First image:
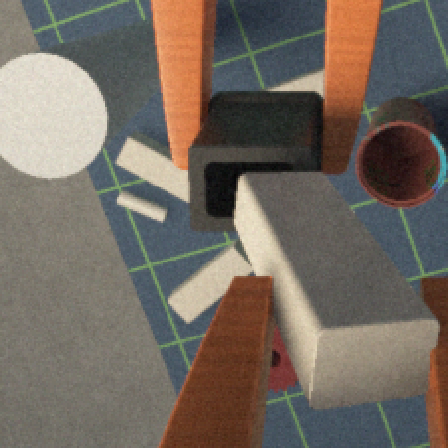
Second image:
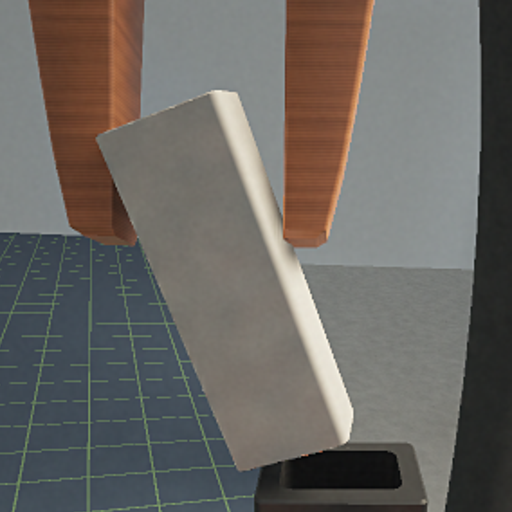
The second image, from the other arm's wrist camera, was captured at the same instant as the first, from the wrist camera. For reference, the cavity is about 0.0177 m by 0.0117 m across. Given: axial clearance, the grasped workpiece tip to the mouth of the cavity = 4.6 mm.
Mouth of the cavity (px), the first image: (249,189)
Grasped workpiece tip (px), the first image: (280,199)
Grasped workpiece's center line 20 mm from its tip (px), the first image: (310,251)
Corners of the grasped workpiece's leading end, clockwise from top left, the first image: (239,172), (326,170), (319,224), (233,229)
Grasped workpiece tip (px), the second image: (297,440)
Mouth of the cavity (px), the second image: (340,468)
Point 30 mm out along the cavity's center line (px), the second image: (343,272)
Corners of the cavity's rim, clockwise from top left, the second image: (284,450), (395,450), (403,489), (278,488)
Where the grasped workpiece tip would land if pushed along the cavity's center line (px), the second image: (297,469)
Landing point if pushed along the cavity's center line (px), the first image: (282,189)
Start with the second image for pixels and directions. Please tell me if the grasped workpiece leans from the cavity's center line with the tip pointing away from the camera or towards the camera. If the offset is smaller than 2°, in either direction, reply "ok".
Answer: ok
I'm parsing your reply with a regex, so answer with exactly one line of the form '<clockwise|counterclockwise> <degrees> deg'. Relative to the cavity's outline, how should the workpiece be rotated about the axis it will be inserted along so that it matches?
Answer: counterclockwise 7.1 deg
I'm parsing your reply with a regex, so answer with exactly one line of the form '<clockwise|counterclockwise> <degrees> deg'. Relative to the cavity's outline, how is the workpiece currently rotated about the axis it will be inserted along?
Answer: clockwise 7.1 deg
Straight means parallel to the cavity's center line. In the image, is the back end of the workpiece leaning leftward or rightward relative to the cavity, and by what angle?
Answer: Leftward, 19.8°
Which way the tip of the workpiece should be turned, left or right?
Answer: It should be turned to the left.
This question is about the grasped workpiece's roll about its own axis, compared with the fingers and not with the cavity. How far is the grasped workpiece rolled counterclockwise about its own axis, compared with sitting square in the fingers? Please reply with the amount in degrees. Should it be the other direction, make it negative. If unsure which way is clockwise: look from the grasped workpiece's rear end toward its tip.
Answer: -7.2
